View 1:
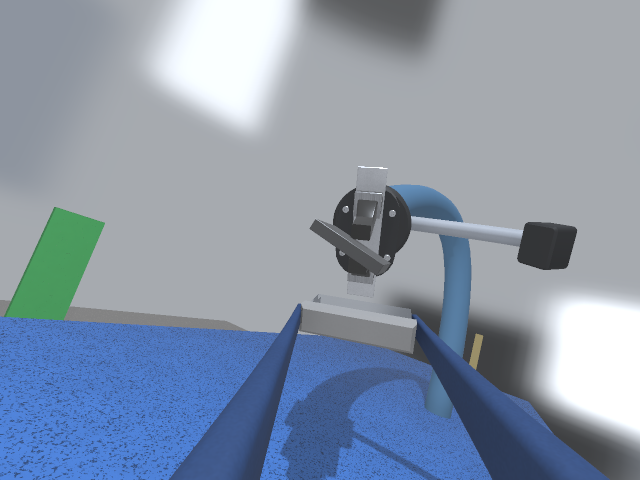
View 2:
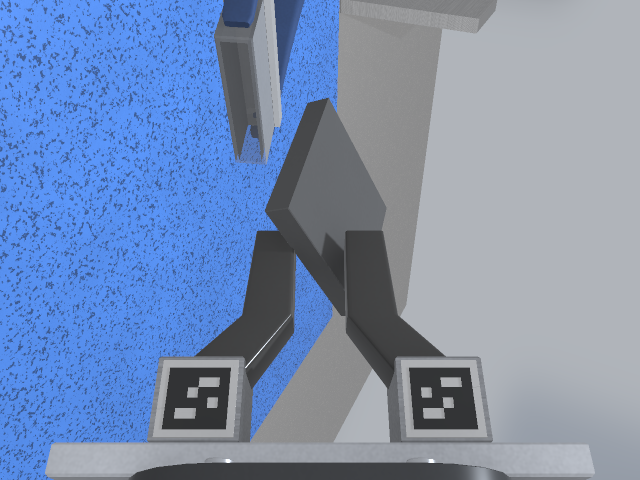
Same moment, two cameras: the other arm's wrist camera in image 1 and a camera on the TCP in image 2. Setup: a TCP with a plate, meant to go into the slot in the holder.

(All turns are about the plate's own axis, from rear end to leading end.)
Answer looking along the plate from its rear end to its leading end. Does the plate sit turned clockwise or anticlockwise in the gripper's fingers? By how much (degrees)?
26.1 degrees anticlockwise
